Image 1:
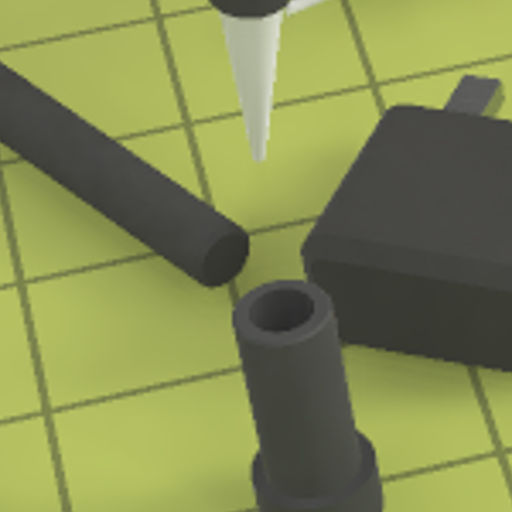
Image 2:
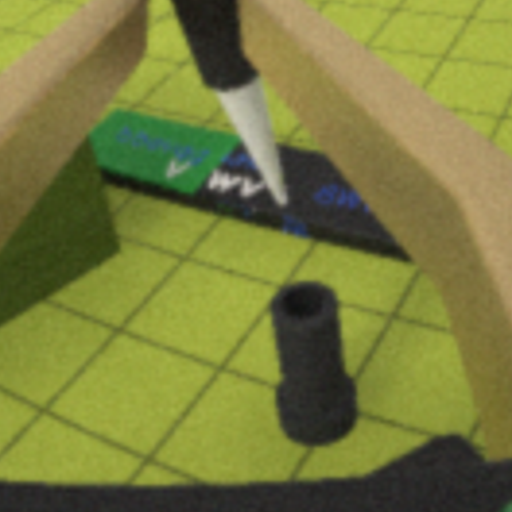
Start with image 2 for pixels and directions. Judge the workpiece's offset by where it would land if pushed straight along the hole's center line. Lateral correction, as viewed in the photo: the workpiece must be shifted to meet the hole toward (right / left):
Right

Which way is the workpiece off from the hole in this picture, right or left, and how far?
Left, 1.2 mm

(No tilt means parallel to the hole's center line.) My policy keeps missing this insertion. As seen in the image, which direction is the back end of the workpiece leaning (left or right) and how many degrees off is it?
Left, 10 degrees

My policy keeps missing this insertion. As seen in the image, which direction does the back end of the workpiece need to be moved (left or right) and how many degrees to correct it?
Right, 10 degrees

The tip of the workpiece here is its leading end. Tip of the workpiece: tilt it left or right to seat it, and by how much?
Left by 10°
